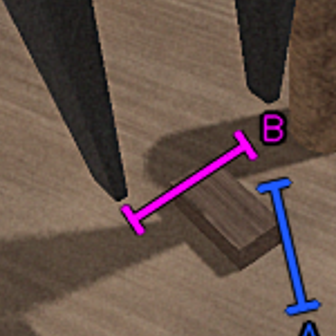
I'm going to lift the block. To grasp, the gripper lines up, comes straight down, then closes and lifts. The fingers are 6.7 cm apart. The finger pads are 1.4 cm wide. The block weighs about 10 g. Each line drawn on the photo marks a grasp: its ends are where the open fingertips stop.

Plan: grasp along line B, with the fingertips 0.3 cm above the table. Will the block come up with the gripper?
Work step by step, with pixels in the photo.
Open fingertips: (133, 219) and (245, 145)
Way in: clear.
The fingers overlap it by 1.2 cm from their tips.
Width at the pads: 2.3 cm
Once gripped, the pads press on it head-on.
Weight: about 10 g
Center of mass: (225, 212), 2.4 cm horizontally from the middle of where it's gripped
The pads can hold that.
Answer: Yes
